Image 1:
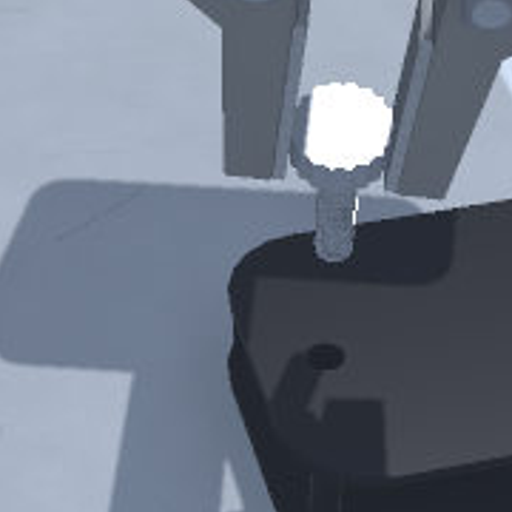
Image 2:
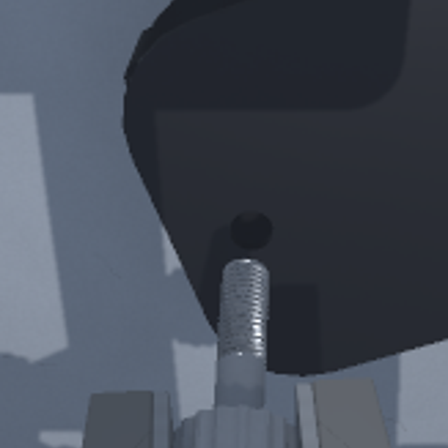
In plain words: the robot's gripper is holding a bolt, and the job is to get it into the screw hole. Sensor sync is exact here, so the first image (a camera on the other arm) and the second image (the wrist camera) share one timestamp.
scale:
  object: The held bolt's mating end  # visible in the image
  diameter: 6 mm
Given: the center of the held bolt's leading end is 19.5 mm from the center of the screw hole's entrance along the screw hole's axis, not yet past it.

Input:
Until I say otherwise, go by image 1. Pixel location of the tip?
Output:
(333, 246)
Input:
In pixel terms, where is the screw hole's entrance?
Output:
(325, 356)
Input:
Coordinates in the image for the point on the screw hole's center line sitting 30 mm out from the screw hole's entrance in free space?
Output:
(335, 209)
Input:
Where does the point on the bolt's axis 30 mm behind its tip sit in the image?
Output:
(341, 129)
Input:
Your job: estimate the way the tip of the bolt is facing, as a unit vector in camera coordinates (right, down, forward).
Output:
[0.05, 0.42, 0.91]
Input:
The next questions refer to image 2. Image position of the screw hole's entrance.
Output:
(251, 230)
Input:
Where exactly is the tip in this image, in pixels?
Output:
(245, 273)
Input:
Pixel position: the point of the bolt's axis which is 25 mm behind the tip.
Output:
(237, 440)
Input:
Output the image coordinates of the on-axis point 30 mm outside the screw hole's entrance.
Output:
(242, 346)
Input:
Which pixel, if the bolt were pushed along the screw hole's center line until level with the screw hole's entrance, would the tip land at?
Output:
(251, 204)
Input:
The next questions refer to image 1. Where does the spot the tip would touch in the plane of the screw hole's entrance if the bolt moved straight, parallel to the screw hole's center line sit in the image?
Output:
(327, 338)
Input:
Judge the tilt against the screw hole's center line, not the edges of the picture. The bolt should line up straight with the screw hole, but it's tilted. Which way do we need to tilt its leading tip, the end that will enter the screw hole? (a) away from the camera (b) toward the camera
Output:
b
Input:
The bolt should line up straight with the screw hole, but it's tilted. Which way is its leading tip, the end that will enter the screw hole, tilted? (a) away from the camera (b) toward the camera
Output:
a
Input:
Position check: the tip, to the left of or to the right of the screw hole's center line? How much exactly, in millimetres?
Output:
right, 0.1 mm
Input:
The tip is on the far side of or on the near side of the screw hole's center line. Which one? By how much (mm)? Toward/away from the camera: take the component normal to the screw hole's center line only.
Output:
far side, 4.2 mm
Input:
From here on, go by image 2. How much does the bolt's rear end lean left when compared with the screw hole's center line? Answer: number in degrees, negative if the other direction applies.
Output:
-1
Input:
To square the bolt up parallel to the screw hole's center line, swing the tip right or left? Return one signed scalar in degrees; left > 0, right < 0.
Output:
-1
